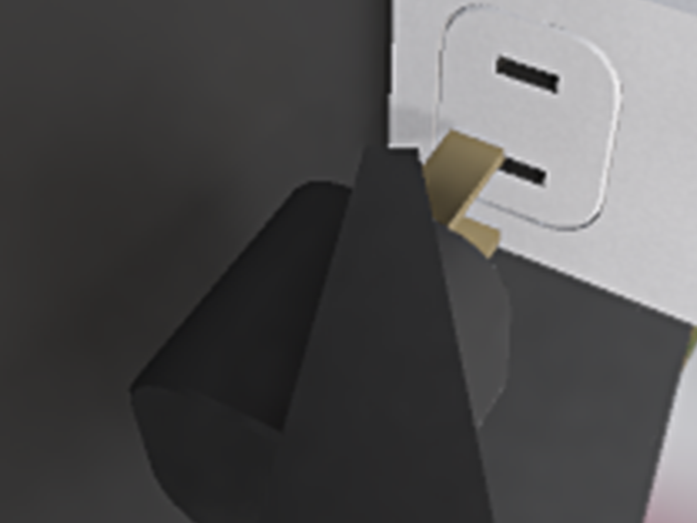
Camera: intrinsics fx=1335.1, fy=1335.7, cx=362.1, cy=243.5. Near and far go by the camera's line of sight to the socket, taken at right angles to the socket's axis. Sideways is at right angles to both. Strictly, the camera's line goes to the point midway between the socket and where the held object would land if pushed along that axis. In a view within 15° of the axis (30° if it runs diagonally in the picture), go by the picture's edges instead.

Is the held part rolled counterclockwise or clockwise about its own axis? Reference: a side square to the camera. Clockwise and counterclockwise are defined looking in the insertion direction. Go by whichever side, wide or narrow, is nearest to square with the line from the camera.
counterclockwise
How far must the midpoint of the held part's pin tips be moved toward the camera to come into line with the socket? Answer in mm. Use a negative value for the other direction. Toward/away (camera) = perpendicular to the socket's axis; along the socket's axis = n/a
5
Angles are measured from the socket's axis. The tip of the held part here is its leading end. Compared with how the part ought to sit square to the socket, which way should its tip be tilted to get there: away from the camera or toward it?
Away from the camera
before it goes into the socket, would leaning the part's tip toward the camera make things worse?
yes
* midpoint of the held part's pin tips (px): x=478, y=183
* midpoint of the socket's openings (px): x=521, y=122
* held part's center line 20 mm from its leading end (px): x=383, y=313
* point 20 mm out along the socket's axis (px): x=431, y=229
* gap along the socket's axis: 6 mm
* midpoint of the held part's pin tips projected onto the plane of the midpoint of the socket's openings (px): x=505, y=151
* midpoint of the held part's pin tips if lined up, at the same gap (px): x=494, y=154
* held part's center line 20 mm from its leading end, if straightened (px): x=384, y=296
